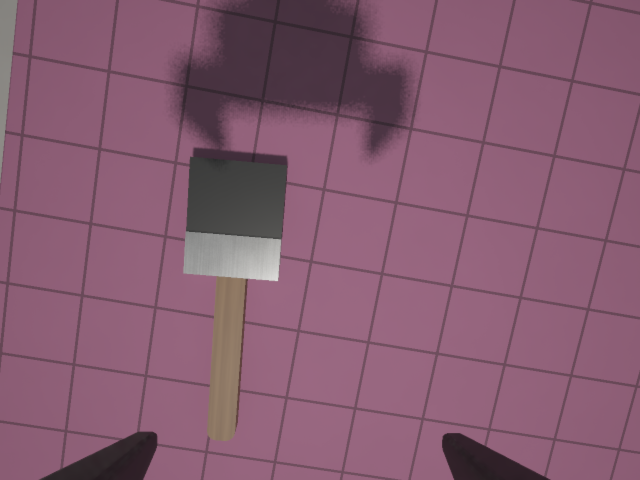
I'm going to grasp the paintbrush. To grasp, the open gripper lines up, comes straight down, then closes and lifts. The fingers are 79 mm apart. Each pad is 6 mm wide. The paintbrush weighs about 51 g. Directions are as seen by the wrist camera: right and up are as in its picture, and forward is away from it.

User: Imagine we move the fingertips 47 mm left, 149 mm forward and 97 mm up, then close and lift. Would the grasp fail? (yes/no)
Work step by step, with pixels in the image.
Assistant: Open fingertips: (168, 171) and (298, 174)
Their height above the table: 8 mm
Way in: clear.
The fingers overlap it by 4 mm from their tips.
Width at the pads: 57 mm
Once gripped, the pads press on it head-on.
Weight: about 51 g
Center of mass: (233, 269), 61 mm horizontally from the middle of where it's gripped
The pads can hold that.
Answer: no
